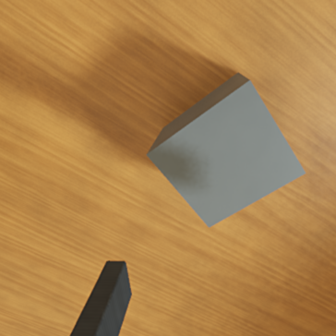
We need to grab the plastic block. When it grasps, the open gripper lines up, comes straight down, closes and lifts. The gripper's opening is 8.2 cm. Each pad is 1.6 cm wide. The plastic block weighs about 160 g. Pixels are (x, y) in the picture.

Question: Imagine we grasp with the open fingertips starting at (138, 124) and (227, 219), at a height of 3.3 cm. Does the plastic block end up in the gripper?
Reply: Yes.
